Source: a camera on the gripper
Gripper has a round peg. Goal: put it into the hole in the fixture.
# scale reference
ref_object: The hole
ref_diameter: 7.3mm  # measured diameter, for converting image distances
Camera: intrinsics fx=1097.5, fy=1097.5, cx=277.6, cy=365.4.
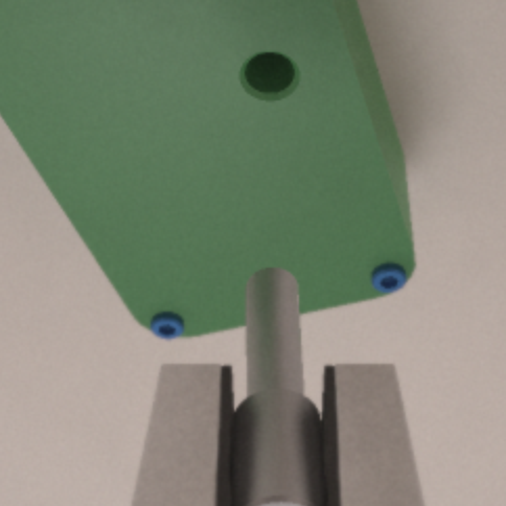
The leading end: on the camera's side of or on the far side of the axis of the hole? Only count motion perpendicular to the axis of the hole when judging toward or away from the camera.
Far side
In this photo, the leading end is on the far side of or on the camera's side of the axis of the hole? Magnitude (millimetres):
9.7 mm to the far side
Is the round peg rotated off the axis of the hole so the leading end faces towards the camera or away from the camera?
Away
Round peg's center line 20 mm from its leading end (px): [275, 390]
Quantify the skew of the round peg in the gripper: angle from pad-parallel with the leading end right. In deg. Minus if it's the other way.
-1
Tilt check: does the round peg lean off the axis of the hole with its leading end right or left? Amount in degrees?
1° left
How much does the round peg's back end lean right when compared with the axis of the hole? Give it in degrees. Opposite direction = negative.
1
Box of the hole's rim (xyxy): [244, 55, 294, 96]
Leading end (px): [271, 288]
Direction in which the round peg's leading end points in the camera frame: [-0.02, -0.67, 0.74]
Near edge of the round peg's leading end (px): [272, 267]
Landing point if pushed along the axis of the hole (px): [272, 128]
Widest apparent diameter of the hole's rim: 50 px
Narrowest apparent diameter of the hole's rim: 41 px
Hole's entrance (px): [269, 76]
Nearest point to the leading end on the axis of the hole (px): [268, 237]
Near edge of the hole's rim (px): [269, 55]
